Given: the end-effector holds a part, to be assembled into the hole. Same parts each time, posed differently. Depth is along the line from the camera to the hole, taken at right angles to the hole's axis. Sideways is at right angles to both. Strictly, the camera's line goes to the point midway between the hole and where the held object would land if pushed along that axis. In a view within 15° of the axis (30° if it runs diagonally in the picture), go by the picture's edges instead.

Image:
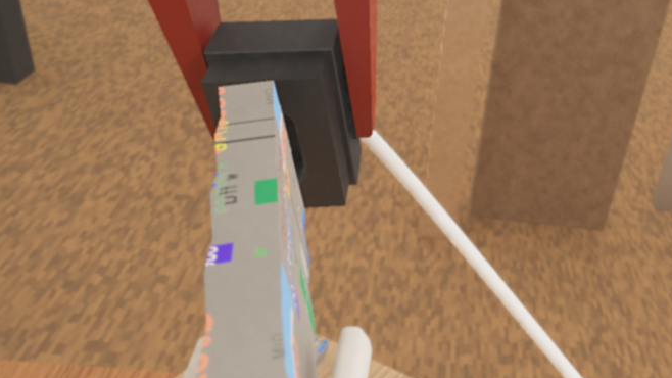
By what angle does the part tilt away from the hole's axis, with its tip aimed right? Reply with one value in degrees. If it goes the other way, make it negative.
-9.3

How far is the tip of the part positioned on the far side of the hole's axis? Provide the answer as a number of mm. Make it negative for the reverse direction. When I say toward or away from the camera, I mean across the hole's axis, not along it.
-8

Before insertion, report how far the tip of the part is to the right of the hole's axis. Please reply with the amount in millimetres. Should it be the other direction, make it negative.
-4

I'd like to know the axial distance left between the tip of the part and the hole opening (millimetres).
7 mm

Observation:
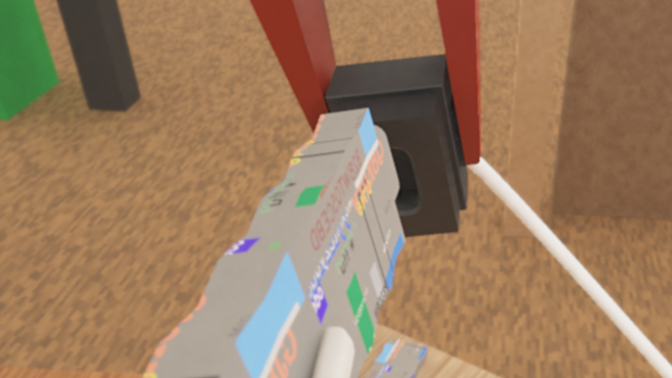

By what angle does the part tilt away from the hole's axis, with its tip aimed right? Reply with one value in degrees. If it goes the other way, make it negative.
5.5

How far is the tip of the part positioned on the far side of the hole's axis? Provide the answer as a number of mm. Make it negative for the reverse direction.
-10

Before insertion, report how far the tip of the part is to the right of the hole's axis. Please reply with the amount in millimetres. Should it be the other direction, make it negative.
-5

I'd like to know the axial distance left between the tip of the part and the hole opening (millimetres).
7 mm

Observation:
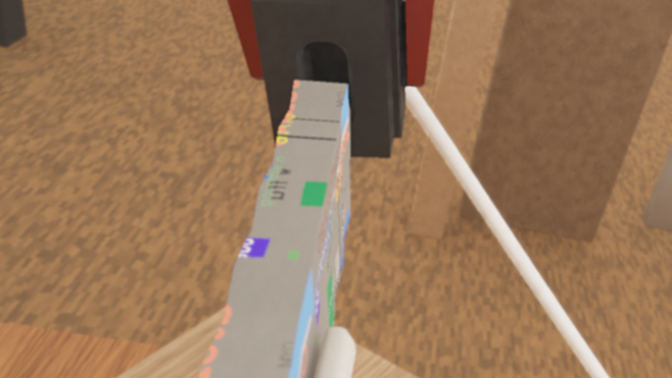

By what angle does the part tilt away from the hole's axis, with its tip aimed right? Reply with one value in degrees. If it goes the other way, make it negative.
-1.5

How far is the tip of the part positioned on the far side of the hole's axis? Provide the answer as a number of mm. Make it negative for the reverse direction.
8

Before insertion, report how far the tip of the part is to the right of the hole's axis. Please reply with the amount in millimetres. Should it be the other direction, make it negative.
3

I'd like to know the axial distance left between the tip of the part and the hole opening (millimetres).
0 mm

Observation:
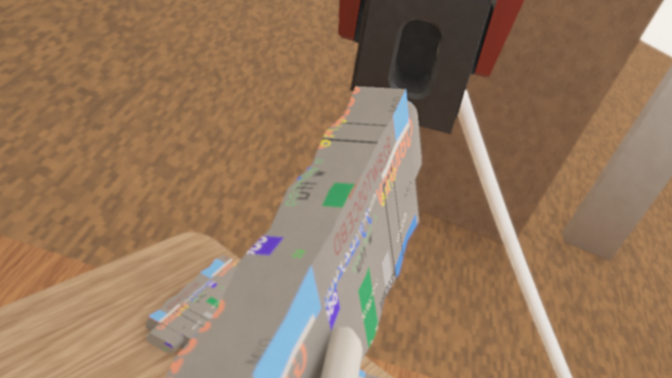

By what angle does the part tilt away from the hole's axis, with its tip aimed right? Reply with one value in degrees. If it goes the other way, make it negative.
8.6

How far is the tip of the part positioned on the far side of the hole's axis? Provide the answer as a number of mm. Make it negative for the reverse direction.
7

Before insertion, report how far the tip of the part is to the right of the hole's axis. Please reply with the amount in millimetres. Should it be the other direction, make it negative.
-1

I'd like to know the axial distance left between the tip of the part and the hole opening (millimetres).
19 mm

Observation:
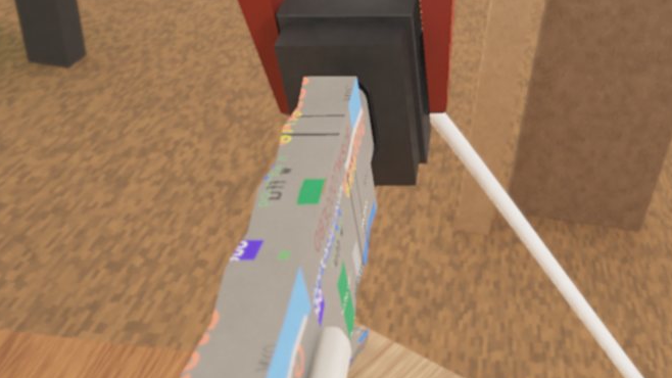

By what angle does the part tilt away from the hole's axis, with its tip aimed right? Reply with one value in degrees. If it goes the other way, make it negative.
0.0

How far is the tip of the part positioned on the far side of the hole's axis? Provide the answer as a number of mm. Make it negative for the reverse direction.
0

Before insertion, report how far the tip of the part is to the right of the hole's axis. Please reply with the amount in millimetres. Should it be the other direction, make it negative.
0

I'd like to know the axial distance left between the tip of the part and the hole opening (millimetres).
0 mm
